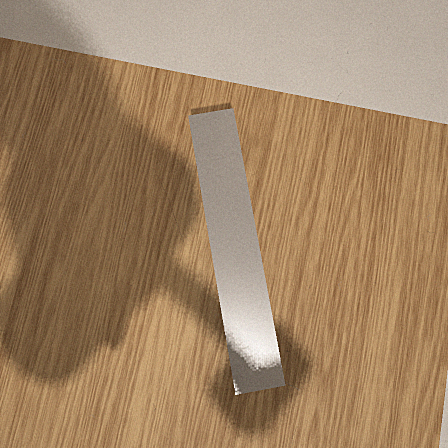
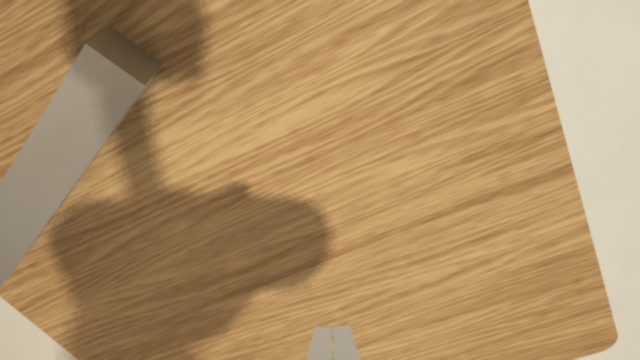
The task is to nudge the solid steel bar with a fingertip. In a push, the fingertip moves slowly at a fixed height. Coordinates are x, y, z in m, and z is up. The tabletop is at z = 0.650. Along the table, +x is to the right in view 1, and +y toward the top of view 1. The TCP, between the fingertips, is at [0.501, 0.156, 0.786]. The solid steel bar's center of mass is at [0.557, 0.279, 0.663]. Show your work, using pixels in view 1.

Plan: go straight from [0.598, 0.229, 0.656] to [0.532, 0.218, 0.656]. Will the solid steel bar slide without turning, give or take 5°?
Center of mass: [233, 244]
Path: [305, 333] to [190, 354]
Looking along the push, its line passes 0.056 m left of the center of mass.
Pushing on the left turns it clockwise.
Answer: No.
